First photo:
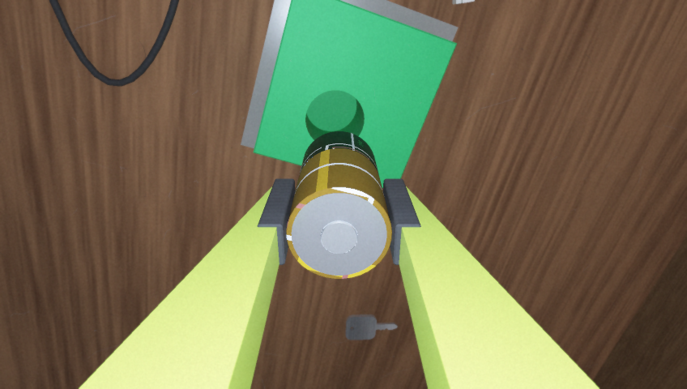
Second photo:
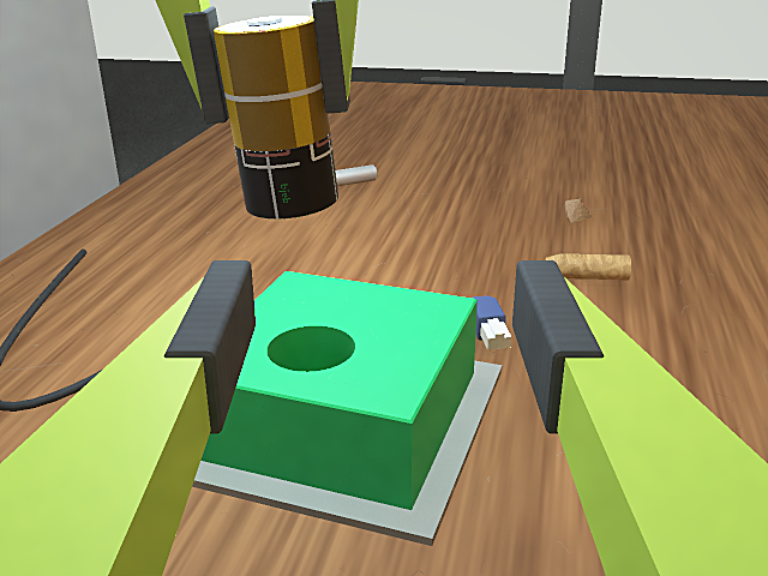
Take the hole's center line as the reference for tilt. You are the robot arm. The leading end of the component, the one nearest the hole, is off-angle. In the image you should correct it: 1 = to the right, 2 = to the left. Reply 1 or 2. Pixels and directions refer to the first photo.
2
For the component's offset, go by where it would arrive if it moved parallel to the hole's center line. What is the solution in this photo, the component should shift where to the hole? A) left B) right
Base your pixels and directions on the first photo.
B
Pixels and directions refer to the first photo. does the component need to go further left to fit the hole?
no
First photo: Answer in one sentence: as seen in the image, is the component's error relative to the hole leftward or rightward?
Its error is leftward.
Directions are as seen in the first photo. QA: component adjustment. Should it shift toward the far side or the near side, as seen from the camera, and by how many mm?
Near side, 4 mm
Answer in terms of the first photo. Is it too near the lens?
No
